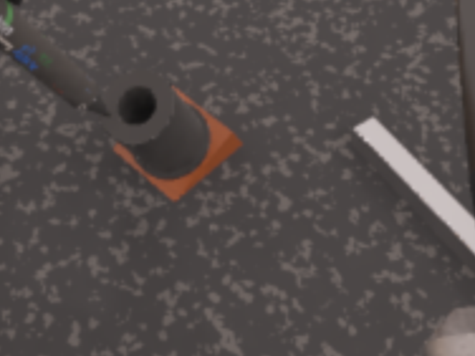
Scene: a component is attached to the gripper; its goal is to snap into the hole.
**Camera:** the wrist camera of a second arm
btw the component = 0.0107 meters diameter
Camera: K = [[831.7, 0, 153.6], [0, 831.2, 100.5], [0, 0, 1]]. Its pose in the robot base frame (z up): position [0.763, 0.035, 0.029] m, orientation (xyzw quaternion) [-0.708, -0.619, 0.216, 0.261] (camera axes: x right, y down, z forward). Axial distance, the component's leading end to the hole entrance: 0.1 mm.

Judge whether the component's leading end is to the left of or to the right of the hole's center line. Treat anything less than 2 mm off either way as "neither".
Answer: left
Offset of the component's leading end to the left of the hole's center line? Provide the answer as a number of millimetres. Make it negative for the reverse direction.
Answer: 9.5
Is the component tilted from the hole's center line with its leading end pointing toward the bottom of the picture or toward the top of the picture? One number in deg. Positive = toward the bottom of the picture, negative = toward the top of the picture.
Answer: 0
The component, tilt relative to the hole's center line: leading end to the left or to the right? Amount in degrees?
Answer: right, 1°
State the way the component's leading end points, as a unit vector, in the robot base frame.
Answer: [-0.26, 0.38, -0.89]
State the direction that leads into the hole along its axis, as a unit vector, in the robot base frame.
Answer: [-0.27, 0.36, -0.89]
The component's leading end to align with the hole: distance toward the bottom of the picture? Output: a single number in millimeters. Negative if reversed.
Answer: -2.5
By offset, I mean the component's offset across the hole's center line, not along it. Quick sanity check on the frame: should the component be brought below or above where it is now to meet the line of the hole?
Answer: Above
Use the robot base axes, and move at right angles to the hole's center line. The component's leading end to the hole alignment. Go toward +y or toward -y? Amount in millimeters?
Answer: +y, 9.1 mm
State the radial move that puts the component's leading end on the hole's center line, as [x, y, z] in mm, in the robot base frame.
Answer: [-0.1, 9.1, 3.7]
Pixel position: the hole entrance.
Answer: (136, 105)
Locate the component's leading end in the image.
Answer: (109, 115)
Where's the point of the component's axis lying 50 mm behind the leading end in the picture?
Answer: (43, 59)
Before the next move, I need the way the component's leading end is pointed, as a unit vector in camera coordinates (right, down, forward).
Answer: [0.33, 0.33, 0.88]
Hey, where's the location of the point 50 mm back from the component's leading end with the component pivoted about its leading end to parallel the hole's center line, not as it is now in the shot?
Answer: (46, 60)
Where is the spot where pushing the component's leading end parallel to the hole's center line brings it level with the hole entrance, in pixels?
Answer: (109, 115)
